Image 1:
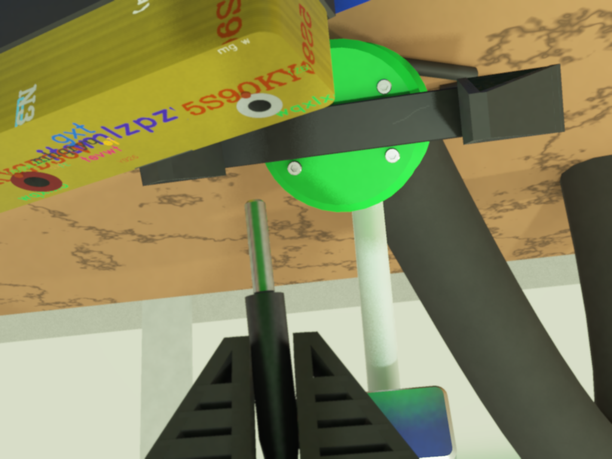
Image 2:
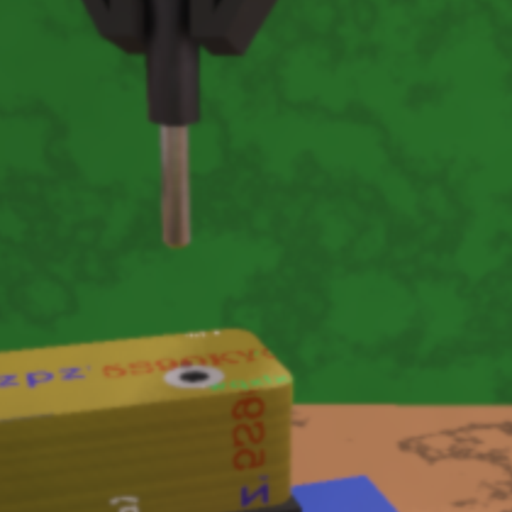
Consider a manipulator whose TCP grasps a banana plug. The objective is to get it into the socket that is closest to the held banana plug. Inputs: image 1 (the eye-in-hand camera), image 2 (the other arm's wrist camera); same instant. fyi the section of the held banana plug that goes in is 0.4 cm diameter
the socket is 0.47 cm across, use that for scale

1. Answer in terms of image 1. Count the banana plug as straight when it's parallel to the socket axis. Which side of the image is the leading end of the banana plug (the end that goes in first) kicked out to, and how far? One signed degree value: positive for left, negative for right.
3°

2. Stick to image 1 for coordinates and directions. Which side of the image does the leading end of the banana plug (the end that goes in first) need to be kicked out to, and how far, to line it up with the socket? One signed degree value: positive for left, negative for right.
-3°

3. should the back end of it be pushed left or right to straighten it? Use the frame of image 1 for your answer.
left

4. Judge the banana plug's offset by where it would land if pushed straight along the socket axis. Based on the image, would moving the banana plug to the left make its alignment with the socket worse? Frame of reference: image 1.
Yes

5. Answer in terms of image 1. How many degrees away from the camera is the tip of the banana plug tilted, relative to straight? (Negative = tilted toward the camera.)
-6°

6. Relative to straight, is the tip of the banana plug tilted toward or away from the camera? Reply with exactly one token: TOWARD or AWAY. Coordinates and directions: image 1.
TOWARD

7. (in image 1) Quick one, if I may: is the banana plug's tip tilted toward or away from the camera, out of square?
Toward
